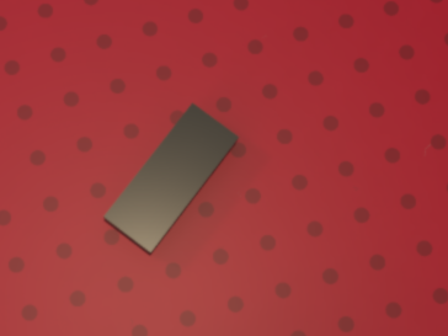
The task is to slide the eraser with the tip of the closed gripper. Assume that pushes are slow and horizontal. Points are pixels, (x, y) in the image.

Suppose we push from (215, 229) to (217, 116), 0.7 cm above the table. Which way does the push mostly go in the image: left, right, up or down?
up

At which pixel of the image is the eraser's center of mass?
(171, 179)

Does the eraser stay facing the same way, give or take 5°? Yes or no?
No
